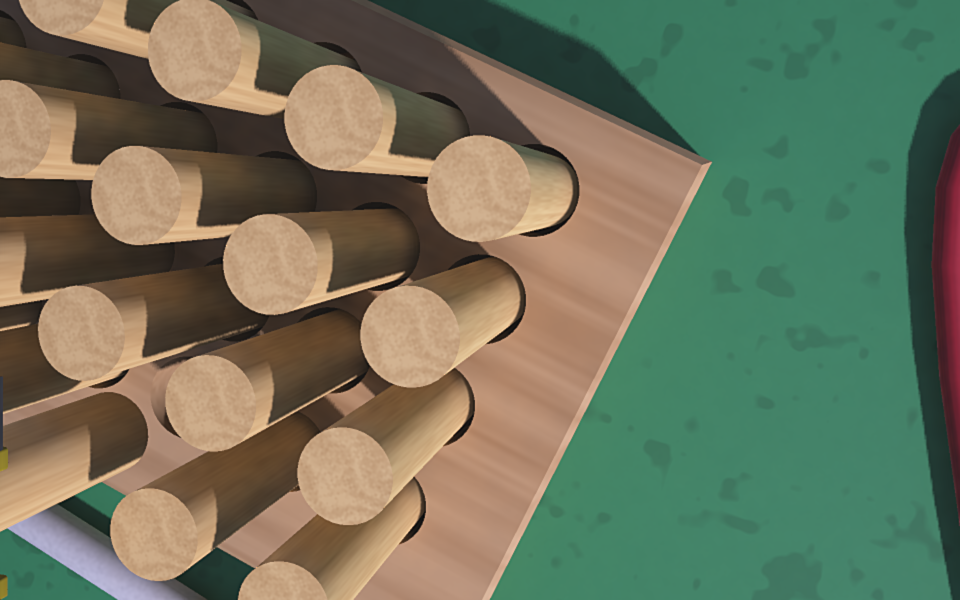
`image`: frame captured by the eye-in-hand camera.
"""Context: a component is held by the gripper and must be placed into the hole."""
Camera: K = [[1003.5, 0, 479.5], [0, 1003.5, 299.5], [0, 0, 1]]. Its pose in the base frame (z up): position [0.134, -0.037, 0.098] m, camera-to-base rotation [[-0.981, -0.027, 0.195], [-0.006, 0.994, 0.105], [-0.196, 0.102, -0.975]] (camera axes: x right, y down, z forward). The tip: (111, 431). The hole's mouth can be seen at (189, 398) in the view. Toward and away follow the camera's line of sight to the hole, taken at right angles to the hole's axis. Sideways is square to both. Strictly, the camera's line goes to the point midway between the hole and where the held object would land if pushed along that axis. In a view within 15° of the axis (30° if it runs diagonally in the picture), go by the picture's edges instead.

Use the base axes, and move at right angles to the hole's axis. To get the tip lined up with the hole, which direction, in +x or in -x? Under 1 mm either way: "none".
none
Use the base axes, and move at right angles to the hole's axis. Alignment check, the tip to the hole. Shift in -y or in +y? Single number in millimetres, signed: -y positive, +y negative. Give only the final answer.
0
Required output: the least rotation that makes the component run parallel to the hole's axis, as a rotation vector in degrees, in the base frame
[0, 0, 0]
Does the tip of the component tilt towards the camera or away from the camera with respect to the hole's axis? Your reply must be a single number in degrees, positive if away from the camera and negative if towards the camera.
0
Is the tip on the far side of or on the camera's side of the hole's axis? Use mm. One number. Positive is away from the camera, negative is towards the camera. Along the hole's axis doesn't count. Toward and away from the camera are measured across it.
1
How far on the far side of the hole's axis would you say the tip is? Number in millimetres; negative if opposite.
1
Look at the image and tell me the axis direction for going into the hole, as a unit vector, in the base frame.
[0.00, 0.00, -1.00]
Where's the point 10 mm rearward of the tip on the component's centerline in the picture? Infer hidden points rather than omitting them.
(53, 455)
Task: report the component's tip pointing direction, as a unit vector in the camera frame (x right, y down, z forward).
[0.20, -0.10, 0.98]
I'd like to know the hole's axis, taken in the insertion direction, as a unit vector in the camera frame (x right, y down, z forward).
[0.20, -0.10, 0.98]
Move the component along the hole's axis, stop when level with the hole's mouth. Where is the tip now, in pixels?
(184, 401)
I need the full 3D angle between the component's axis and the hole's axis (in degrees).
0
